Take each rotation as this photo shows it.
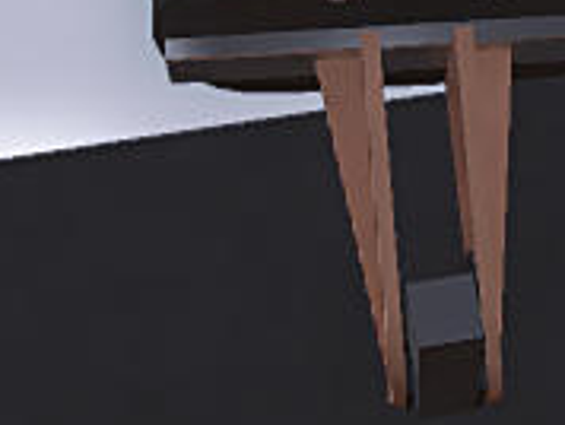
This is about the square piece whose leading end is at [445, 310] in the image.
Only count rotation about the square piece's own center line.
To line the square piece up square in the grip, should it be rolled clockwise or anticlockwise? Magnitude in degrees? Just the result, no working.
6 degrees clockwise
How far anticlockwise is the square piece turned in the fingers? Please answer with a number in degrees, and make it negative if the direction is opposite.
6
